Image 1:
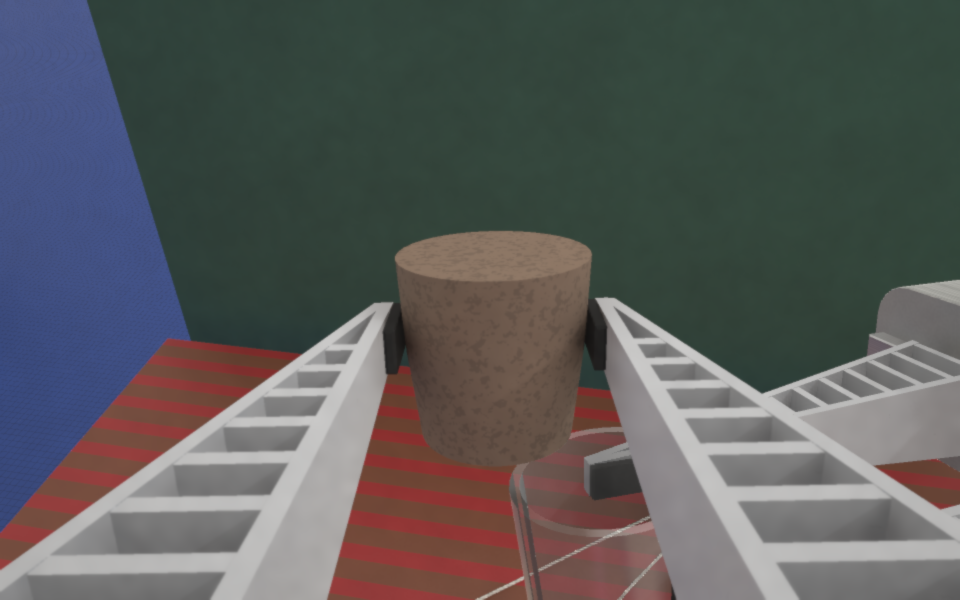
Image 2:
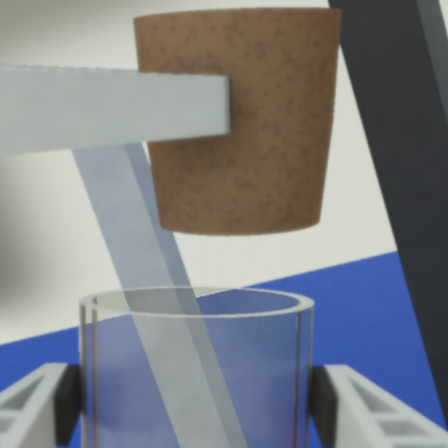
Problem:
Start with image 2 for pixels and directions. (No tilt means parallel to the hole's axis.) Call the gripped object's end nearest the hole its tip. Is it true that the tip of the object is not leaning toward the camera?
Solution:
Yes
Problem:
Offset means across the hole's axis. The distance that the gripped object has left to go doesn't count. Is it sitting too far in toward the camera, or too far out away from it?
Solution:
Too far out away from it
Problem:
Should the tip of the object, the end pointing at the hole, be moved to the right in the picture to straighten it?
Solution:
No
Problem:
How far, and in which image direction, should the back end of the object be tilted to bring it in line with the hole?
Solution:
2° to the right
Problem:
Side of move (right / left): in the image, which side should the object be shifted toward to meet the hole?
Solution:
Left
